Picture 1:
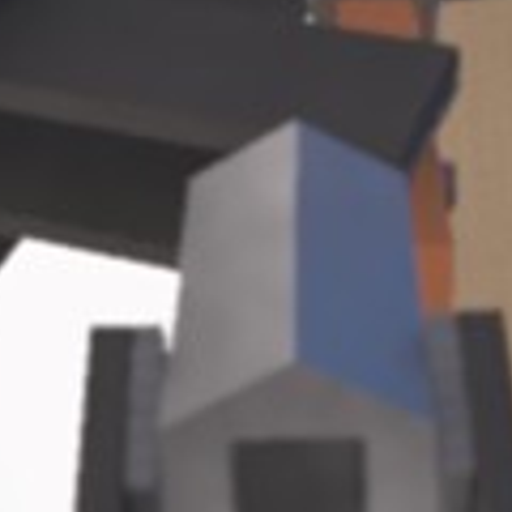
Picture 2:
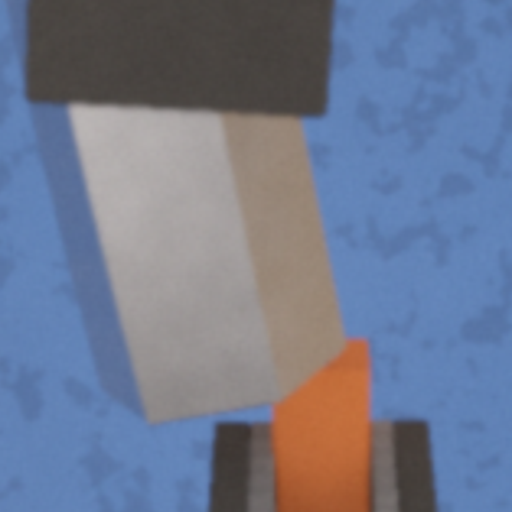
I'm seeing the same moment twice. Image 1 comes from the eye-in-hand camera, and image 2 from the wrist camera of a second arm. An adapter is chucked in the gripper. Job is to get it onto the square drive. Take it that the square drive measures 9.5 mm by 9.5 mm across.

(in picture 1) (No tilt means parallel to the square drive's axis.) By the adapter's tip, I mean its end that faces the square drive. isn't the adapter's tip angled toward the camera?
no
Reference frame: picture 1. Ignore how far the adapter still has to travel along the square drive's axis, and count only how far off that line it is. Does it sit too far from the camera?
No.
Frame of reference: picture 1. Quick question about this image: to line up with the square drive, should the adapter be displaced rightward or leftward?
It should be displaced rightward.
